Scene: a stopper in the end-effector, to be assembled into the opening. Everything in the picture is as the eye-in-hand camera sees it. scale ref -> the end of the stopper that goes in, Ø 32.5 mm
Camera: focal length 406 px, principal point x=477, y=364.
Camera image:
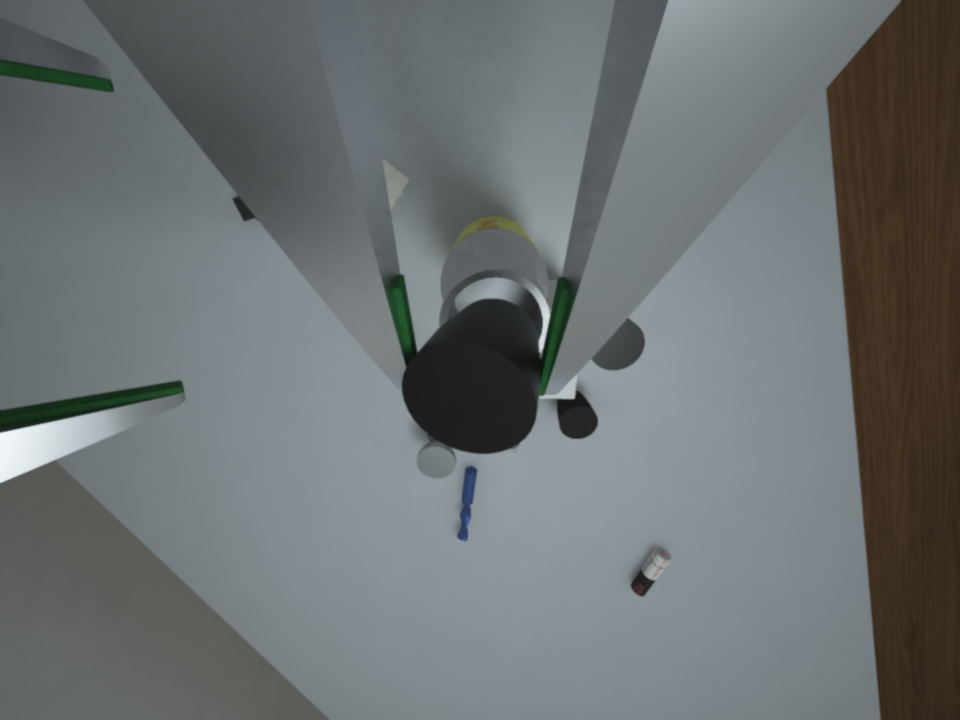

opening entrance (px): x=494, y=325
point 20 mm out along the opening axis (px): x=495, y=346
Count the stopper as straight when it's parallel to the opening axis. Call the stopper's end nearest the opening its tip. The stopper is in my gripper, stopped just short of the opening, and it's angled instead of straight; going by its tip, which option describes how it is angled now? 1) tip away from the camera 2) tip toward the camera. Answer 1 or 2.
2
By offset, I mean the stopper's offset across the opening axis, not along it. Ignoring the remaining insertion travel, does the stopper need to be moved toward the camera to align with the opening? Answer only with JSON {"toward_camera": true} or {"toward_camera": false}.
{"toward_camera": false}
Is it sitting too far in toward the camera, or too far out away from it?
Too far in toward the camera
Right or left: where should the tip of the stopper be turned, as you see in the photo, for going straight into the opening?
left
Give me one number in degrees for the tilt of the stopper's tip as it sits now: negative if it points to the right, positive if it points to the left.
-12.9°
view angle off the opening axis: 19.1°
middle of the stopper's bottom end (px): x=495, y=337
